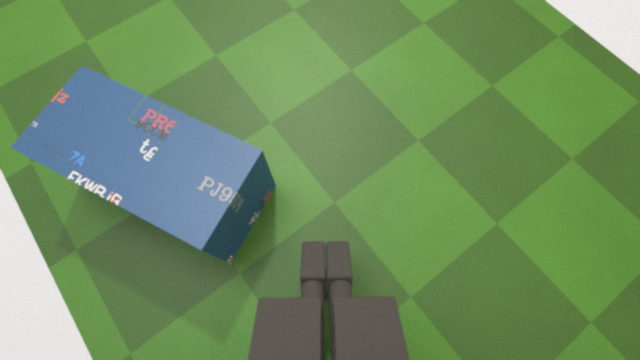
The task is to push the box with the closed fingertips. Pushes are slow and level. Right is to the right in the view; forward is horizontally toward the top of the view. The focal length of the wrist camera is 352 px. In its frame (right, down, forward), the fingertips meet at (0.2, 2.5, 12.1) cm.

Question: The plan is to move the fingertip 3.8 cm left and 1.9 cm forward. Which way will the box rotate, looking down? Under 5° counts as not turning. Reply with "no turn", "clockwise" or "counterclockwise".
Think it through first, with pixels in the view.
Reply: The push goes from (325, 253) to (221, 201).
In the view, it goes mostly left.
The center of mass is at (159, 168).
The push's line passes through the center of mass.
Pushing left, through the center of mass, slides it with almost no turn.
Answer: no turn
